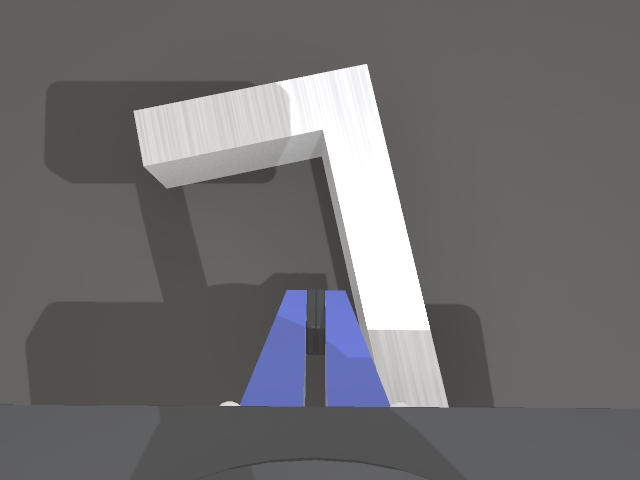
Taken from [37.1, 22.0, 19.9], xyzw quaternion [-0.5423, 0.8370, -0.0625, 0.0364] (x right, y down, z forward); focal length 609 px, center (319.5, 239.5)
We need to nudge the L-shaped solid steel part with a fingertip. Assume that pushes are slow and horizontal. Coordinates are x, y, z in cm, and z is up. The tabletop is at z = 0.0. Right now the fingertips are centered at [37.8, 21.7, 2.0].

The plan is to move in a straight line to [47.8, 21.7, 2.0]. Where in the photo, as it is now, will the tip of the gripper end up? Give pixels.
[183, 12]

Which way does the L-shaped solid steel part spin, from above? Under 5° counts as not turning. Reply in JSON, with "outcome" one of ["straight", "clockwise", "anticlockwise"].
{"outcome": "clockwise"}

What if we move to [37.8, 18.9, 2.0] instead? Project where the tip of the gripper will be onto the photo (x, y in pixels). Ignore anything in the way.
[402, 263]

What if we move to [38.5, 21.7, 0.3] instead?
[306, 284]

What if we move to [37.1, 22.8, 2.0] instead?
[290, 340]

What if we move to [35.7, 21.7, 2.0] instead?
[343, 369]

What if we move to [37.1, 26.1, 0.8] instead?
[190, 385]
